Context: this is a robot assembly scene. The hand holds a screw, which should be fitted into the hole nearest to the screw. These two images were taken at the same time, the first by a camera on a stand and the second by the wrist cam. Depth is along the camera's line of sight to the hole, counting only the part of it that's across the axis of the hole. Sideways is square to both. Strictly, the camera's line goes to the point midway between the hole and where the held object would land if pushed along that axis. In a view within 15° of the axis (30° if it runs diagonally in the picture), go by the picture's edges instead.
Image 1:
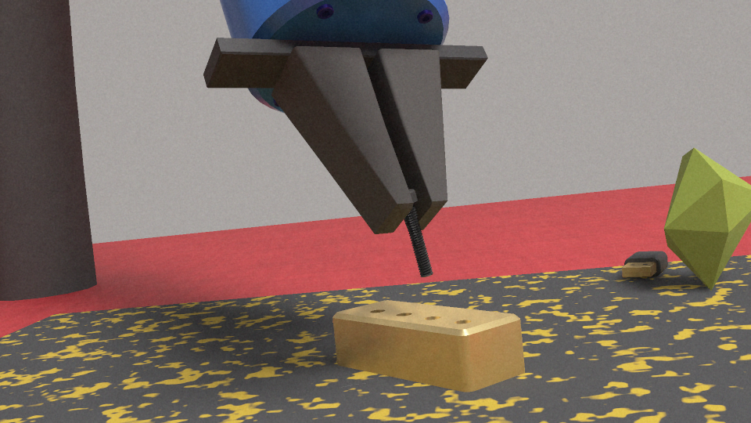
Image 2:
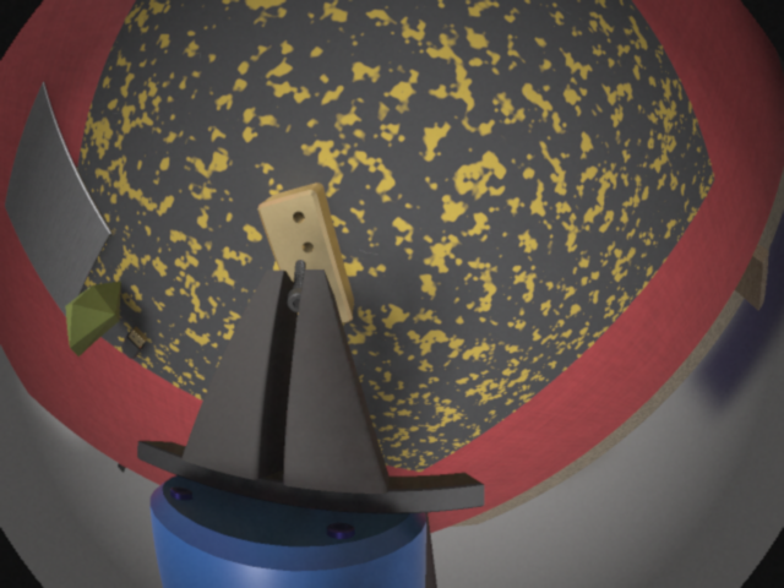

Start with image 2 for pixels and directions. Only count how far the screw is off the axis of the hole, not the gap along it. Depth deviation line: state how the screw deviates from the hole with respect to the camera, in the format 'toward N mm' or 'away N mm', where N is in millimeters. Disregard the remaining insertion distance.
away 1.2 mm
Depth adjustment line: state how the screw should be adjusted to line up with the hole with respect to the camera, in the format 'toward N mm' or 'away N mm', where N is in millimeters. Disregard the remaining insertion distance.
toward 1.2 mm
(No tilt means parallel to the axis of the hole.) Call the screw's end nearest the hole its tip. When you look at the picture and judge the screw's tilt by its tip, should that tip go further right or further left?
The tip should go further right.
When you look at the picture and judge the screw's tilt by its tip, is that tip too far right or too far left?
The tip is too far left.
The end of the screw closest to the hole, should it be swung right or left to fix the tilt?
It should be swung right.
